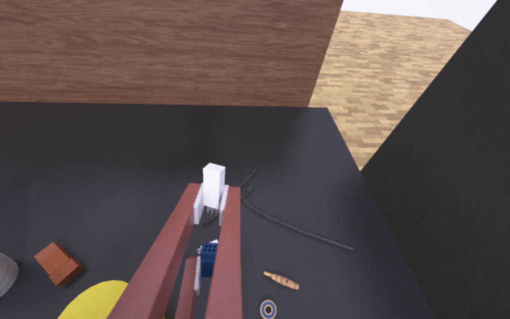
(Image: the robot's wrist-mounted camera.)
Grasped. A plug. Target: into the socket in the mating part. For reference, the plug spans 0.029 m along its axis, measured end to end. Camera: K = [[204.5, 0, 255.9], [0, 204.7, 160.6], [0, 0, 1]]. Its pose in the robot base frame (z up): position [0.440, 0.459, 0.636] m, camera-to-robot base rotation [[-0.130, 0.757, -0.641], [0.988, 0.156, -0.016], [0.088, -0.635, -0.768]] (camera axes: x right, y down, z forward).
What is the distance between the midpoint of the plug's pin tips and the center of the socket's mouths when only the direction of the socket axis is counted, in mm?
27.1

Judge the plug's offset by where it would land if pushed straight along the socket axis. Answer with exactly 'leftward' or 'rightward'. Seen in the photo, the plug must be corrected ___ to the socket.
leftward

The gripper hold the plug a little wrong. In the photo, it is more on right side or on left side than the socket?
Right side

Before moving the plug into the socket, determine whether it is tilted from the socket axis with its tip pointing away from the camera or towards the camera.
Towards

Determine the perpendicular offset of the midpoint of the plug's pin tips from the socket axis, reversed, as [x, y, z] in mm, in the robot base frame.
[4.0, -0.7, 1.2]

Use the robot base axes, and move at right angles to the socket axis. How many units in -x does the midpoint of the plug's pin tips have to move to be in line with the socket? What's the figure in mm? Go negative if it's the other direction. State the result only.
-4.0

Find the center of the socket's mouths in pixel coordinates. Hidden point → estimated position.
(210, 248)

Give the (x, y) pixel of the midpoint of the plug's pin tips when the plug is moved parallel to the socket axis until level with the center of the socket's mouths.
(213, 242)

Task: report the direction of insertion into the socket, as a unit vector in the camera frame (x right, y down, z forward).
[-0.12, 0.82, 0.55]

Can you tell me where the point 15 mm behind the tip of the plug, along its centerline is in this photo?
(213, 190)

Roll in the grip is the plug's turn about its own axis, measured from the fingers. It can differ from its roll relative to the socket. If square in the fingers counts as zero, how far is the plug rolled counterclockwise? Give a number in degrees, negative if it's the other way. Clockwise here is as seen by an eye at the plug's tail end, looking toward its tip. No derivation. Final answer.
-18

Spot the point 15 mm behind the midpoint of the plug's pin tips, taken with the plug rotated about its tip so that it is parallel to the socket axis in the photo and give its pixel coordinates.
(213, 192)

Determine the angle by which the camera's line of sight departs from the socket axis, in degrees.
33

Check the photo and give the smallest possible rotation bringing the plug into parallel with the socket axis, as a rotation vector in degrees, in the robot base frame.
[-1, 6, 0]

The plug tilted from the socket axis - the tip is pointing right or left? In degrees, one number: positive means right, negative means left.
-1

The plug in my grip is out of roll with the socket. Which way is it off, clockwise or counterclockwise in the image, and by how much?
Clockwise, by 19°.

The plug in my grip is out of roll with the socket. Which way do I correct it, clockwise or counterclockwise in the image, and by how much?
Counterclockwise, by 19°.

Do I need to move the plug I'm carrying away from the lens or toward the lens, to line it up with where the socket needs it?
I need to move it toward the lens.

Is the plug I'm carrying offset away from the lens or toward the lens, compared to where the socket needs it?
It's offset away from the lens.

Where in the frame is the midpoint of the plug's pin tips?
(213, 212)

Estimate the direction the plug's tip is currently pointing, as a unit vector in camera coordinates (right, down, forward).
[-0.12, 0.88, 0.46]
